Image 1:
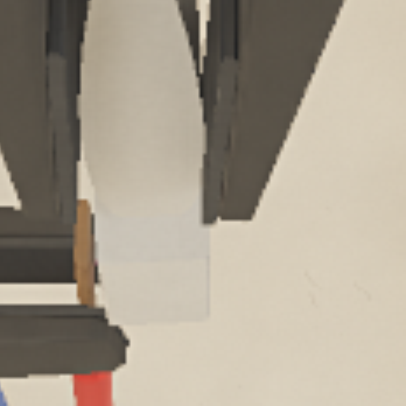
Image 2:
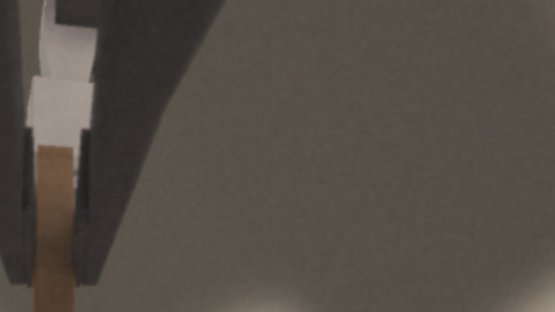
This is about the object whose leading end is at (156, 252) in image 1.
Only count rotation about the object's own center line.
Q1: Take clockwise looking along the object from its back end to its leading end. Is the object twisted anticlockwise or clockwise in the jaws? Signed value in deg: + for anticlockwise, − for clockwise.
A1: 3
